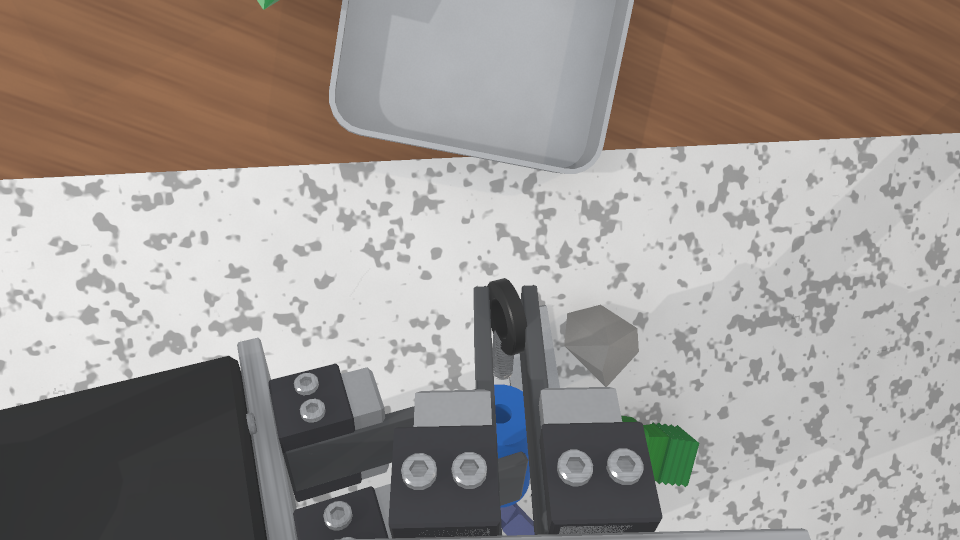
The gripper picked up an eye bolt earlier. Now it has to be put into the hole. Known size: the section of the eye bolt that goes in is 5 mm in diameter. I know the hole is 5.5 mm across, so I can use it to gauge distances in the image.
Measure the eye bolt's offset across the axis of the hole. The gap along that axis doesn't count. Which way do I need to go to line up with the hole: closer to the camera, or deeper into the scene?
Closer to the camera.

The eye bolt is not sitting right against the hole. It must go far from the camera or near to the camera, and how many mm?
Near to the camera, by 3.7 mm.

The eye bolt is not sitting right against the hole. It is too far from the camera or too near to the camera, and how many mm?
Too far from the camera, by 3.7 mm.

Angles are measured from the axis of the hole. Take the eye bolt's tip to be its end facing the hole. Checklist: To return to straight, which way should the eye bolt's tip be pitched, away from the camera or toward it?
The tip should be pitched 3° away from the camera.

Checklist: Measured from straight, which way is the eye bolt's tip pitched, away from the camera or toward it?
The tip is pitched 3° toward the camera.

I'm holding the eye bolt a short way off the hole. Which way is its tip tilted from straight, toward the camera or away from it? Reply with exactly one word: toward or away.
toward
